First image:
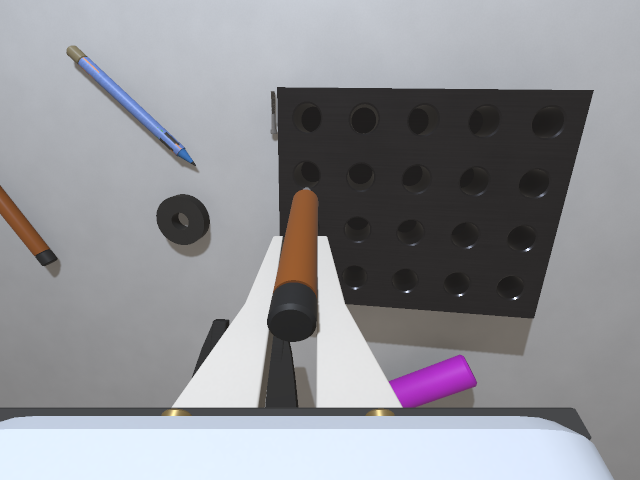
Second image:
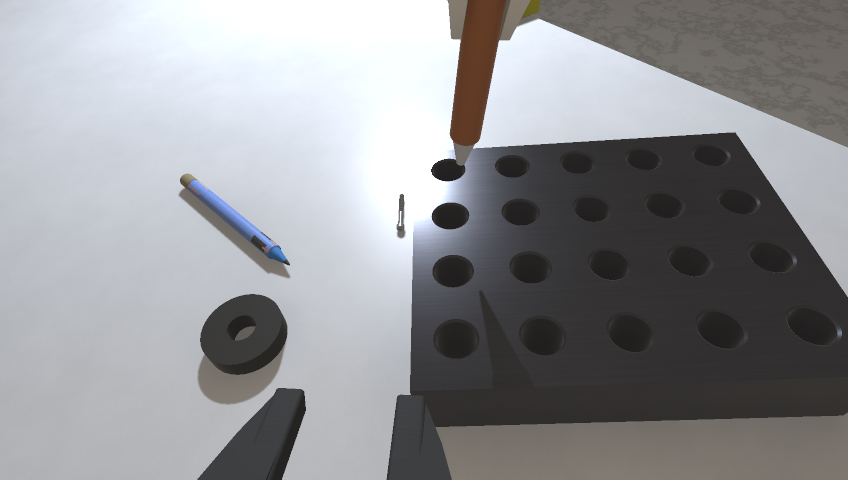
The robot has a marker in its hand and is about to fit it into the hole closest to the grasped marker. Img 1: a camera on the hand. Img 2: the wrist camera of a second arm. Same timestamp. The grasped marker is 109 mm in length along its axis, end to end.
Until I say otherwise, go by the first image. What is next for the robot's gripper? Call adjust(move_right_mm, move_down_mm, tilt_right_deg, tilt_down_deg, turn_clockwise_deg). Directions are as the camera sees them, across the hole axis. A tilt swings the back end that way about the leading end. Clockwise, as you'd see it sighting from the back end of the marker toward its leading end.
adjust(-5.0, -2.6, -7, -9, 0)
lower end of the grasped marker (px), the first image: (307, 187)
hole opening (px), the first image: (306, 175)
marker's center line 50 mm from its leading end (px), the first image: (302, 226)
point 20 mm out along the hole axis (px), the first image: (301, 179)
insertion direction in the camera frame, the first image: [0.12, -0.31, 0.94]
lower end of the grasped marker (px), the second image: (459, 170)
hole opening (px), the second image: (450, 215)
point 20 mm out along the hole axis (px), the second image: (448, 185)
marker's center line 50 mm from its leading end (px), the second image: (473, 76)
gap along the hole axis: 30.2 mm
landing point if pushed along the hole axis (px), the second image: (461, 218)
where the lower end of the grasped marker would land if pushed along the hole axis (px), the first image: (314, 179)
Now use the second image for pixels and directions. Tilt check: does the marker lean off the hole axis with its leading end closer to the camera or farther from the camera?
farther
